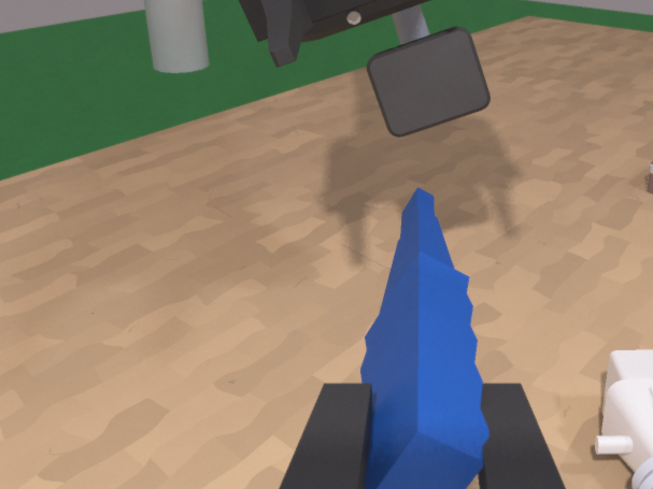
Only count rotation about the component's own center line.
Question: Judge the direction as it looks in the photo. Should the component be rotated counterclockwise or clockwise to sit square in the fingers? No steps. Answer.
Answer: Counterclockwise
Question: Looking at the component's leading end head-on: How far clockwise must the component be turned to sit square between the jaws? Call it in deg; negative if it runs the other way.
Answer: 30
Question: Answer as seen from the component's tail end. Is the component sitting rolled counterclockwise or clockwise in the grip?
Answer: Clockwise
